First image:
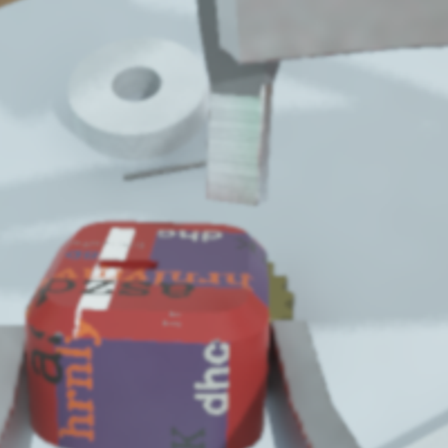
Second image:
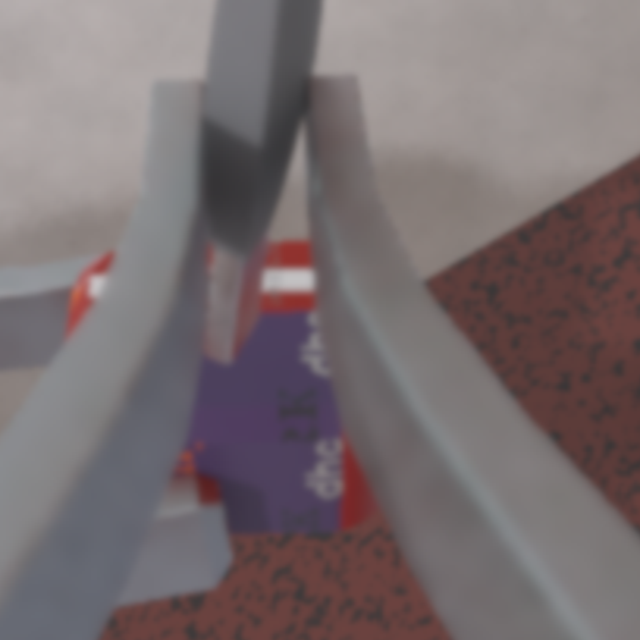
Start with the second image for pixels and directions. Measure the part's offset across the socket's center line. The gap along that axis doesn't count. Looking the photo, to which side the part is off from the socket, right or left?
Right
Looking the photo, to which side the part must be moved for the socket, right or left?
Left
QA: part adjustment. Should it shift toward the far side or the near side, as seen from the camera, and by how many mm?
Far side, 12.5 mm
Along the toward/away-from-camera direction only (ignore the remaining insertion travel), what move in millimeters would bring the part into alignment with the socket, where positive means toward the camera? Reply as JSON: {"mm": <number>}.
{"mm": -12.5}
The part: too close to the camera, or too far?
Too close
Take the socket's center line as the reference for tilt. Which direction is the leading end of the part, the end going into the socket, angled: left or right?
left
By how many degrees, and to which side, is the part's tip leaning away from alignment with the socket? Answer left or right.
7 degrees, left
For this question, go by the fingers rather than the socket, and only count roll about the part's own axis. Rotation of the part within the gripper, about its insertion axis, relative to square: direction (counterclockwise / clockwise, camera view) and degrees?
clockwise, 25°
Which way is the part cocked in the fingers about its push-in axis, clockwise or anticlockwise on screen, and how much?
clockwise, 25°
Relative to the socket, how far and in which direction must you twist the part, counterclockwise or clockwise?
Twist it 25° counterclockwise.
